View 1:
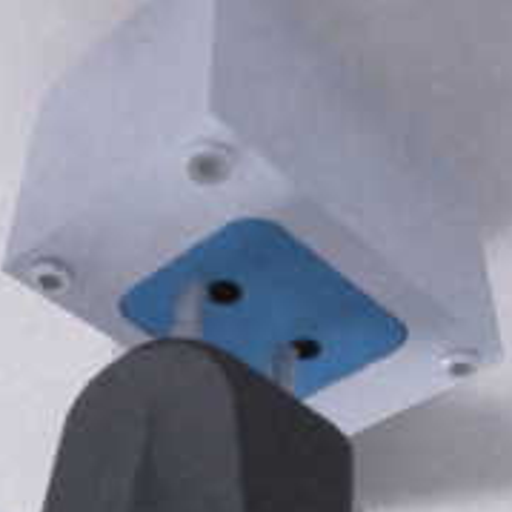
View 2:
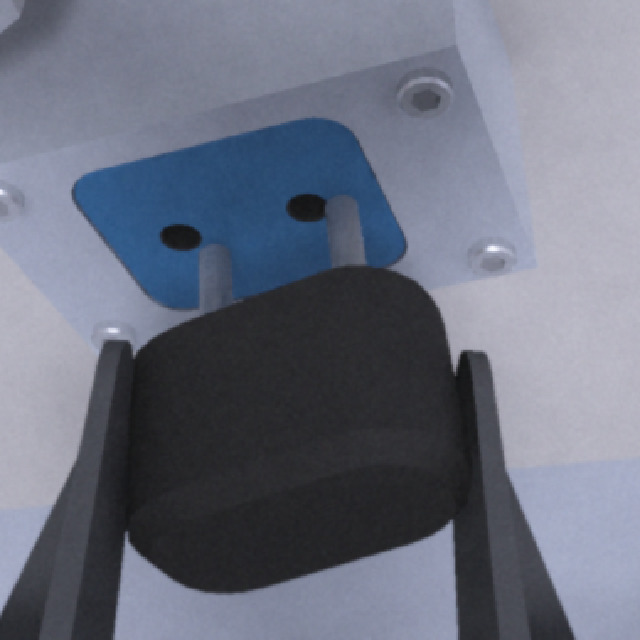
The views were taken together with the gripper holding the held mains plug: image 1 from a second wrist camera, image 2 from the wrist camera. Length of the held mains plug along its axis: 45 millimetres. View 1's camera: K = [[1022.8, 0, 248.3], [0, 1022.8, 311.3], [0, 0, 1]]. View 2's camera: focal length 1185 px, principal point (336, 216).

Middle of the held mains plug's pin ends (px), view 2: (276, 228)
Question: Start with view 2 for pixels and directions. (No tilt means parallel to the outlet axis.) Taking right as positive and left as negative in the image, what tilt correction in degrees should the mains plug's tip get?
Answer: 6°
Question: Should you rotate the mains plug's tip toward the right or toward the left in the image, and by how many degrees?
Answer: Toward the right, 6°
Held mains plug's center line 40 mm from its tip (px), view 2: (298, 489)
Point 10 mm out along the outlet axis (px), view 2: (239, 280)
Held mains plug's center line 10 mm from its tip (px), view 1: (235, 368)
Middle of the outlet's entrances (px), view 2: (243, 223)
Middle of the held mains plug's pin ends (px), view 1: (241, 321)
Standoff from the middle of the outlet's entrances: 3 mm
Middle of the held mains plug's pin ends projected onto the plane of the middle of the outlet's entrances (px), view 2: (277, 213)
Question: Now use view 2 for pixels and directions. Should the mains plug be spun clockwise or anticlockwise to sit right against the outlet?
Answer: clockwise
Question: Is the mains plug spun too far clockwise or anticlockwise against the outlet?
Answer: anticlockwise
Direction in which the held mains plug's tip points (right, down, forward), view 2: [-0.10, -0.72, 0.68]
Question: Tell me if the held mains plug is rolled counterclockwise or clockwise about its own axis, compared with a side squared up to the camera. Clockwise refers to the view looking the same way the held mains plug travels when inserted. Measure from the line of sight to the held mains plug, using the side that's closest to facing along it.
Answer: Counterclockwise
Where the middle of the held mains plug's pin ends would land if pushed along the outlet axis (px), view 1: (241, 307)
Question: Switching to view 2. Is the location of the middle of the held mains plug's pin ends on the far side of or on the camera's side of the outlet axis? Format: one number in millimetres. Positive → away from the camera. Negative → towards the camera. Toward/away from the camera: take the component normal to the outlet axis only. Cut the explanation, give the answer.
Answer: -3
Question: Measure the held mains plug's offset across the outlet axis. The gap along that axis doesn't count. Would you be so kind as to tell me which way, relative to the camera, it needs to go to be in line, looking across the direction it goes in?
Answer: Away from the camera
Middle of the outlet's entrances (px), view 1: (265, 322)
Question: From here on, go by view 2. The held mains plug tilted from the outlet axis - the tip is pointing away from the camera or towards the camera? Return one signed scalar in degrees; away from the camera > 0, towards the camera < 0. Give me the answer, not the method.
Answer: 3
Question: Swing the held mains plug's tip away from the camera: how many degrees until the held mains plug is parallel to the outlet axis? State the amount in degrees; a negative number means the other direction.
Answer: -3
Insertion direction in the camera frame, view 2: [0.01, -0.76, 0.66]
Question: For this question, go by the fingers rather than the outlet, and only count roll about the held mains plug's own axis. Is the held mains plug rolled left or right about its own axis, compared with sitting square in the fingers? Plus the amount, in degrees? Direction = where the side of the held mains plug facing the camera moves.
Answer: Left, 27°
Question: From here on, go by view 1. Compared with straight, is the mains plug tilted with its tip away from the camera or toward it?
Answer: It's tilted with its tip away from the camera.
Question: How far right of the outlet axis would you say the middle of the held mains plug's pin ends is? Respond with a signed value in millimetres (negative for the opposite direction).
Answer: -4
